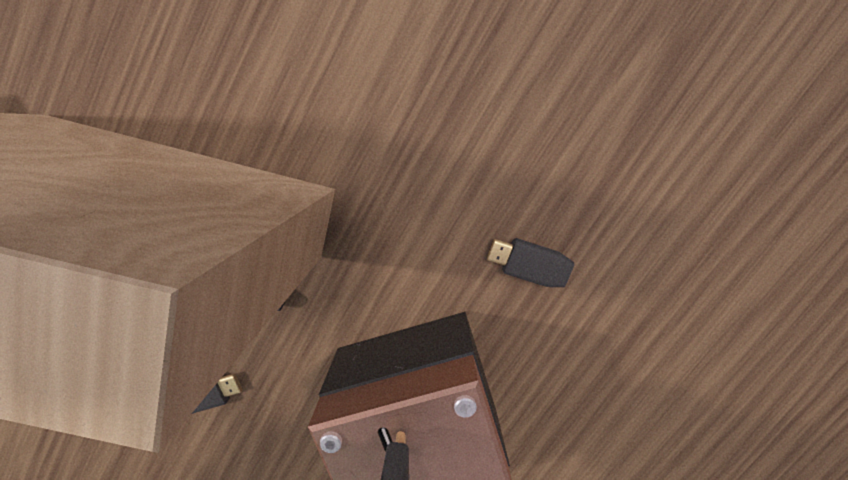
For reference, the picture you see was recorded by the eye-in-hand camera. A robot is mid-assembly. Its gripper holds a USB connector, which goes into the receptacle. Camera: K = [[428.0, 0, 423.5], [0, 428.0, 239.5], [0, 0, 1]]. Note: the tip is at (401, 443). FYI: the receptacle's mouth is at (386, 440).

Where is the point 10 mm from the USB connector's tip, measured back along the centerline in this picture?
(396, 470)
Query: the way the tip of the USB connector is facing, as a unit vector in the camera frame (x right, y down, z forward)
[0.06, -0.26, 0.97]
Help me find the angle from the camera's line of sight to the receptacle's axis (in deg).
39.7 degrees
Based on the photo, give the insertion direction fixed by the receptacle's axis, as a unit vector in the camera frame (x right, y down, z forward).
[0.01, -0.25, 0.97]
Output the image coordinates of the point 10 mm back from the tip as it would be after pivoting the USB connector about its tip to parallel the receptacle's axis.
(398, 470)
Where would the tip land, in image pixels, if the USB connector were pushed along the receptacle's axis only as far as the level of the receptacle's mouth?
(401, 439)
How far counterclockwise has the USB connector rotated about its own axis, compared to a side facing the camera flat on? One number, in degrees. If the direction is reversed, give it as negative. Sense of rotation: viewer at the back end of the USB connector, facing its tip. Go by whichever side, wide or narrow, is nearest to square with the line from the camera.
7.8
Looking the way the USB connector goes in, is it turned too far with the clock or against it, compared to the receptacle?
With it
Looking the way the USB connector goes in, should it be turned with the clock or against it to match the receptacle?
Against it
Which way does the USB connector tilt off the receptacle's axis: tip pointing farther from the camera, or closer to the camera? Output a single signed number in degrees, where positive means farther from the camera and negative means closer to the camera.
-0.7
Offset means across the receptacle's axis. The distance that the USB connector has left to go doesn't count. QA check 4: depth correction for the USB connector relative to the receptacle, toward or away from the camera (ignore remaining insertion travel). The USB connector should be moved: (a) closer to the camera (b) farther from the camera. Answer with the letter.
b
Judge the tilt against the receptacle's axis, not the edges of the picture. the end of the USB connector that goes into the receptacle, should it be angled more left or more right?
left
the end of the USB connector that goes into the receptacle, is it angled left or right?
right
